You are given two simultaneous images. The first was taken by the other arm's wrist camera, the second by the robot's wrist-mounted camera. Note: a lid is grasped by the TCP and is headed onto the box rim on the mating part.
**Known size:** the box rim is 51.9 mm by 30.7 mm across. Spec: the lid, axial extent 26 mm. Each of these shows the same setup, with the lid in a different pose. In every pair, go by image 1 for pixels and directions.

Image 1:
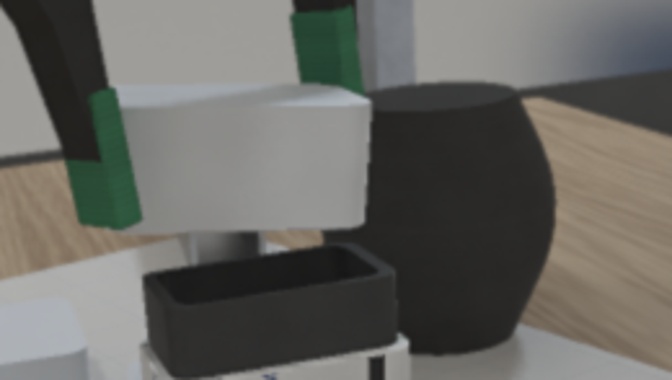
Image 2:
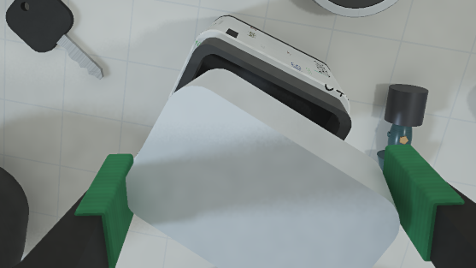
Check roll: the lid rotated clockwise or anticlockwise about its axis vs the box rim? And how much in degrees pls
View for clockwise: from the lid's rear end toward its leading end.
3° clockwise

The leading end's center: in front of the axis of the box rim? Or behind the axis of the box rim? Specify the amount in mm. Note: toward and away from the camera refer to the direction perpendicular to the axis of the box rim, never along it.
3.9 mm behind
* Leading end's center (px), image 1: [223, 213]
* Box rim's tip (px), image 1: [265, 273]
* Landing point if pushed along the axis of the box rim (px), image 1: [228, 271]

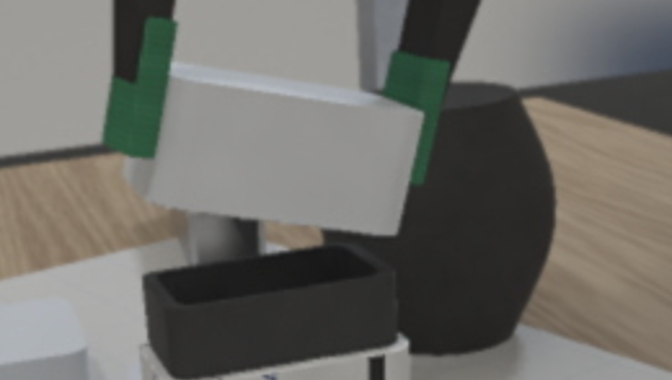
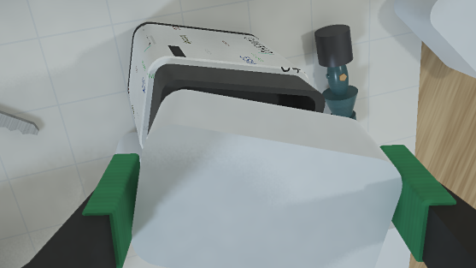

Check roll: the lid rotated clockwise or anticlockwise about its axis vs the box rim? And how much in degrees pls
1° clockwise

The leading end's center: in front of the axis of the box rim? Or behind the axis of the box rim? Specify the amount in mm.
2.4 mm behind
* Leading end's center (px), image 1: [256, 204]
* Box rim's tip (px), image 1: [265, 273]
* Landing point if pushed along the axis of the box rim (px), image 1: [261, 270]

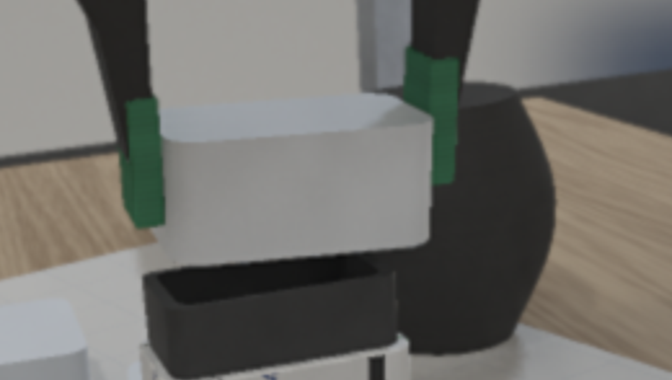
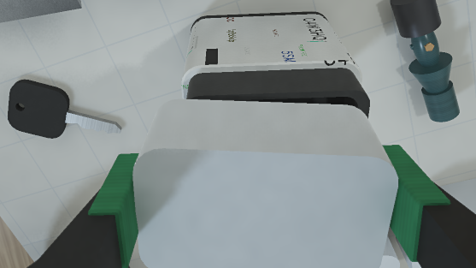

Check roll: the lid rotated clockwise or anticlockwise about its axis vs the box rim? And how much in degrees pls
3° clockwise

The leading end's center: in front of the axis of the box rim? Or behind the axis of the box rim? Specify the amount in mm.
2.8 mm behind
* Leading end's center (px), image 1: [285, 232]
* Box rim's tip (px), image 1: [265, 273]
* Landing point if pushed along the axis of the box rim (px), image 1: [288, 268]

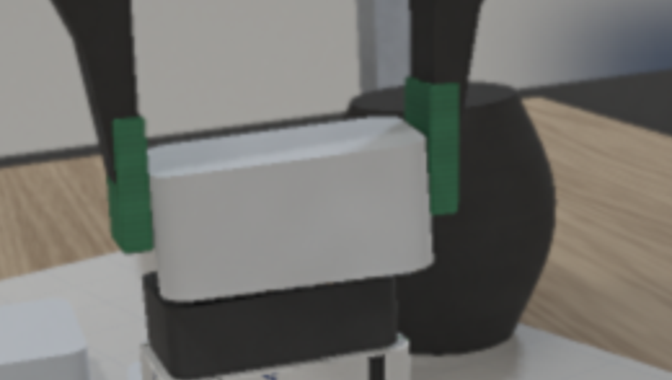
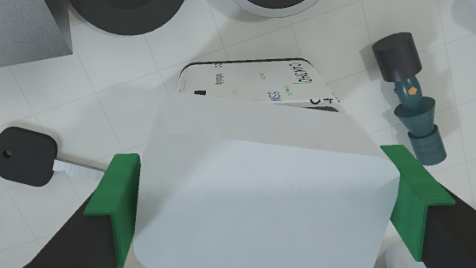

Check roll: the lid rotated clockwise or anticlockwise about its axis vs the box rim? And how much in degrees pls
11° clockwise

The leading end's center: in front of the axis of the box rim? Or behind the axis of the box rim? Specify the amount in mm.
5.4 mm in front
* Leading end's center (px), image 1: [289, 264]
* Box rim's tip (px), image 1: [265, 273]
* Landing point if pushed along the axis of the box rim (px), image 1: [290, 279]
